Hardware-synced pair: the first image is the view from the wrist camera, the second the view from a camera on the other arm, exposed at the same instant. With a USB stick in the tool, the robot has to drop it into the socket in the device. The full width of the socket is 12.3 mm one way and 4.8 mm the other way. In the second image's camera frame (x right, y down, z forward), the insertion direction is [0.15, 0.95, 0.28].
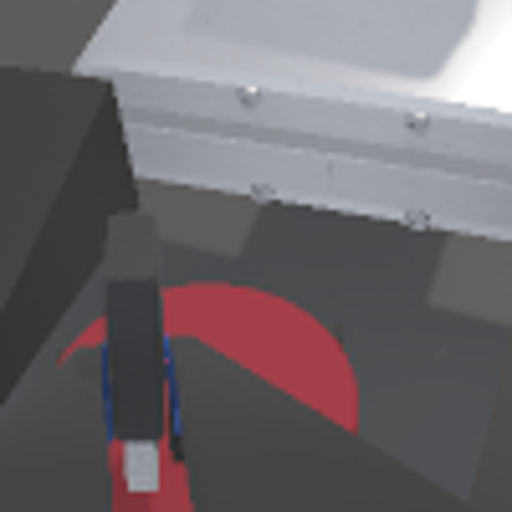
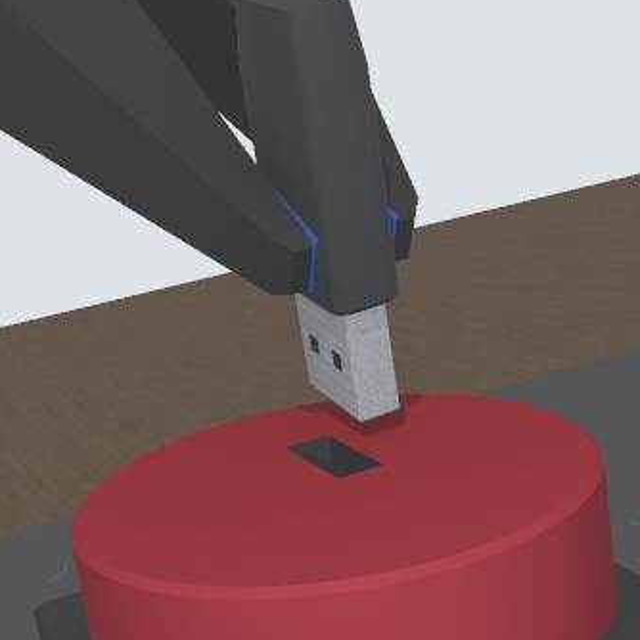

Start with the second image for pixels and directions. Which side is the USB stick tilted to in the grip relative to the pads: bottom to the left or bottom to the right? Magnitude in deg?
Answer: 2° right
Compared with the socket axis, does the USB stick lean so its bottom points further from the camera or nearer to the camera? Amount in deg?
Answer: 9° further
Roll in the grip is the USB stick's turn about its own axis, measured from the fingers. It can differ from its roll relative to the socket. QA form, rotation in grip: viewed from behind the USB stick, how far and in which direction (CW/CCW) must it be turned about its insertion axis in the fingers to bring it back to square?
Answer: 4° CCW
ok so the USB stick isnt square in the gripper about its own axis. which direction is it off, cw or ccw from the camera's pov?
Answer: cw
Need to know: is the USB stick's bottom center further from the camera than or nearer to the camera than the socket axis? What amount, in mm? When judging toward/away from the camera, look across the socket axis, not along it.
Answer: 9.0 mm further
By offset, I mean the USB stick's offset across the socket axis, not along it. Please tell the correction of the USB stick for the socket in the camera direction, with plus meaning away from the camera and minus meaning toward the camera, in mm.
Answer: -9.0 mm
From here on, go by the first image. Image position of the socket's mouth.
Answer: [185, 429]
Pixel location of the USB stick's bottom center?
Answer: [143, 460]
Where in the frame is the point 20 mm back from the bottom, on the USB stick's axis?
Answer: [137, 362]
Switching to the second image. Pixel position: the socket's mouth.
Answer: [332, 455]
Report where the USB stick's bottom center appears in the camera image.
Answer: [353, 396]
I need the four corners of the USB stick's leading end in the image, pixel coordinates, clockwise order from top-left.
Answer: [309, 383], [347, 370], [401, 409], [360, 424]
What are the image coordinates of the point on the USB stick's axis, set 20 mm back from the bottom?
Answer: [324, 209]
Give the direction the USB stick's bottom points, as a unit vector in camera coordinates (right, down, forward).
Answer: [0.16, 0.89, 0.43]
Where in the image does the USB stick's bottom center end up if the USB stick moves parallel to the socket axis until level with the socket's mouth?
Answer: [357, 423]
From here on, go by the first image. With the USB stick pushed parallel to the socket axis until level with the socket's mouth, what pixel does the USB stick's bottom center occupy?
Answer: [145, 471]
